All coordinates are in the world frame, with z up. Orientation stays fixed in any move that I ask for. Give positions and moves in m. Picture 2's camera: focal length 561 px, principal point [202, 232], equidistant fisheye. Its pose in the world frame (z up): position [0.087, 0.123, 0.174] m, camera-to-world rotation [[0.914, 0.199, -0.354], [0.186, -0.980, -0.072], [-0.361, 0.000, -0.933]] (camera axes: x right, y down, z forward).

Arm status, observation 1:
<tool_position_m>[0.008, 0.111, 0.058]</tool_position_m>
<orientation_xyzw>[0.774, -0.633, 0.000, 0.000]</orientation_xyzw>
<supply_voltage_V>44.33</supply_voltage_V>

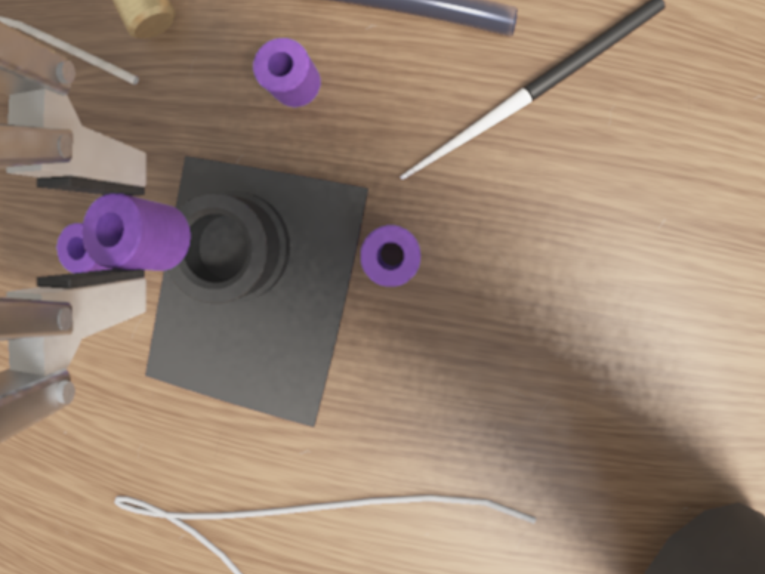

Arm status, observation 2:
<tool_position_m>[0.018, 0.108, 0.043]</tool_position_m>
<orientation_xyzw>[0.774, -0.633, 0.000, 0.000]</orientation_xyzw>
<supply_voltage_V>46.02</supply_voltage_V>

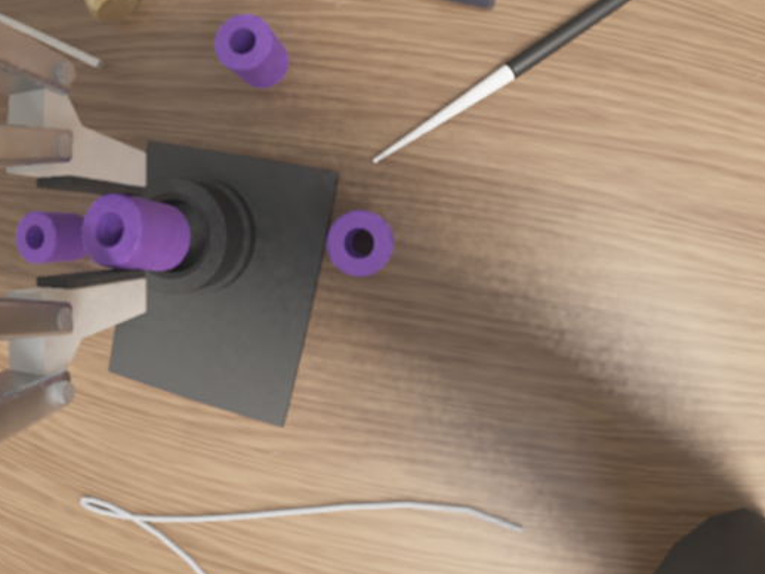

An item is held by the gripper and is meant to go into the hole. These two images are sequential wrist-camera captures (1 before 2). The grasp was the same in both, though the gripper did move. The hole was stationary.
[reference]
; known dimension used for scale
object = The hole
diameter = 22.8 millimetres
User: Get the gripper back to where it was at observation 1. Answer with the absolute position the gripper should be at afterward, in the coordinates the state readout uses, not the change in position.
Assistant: [0.008, 0.111, 0.058]
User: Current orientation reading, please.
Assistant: [0.774, -0.633, 0.000, 0.000]
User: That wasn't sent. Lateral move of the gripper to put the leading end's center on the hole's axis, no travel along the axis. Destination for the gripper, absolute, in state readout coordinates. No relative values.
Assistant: [0.015, 0.108, 0.043]
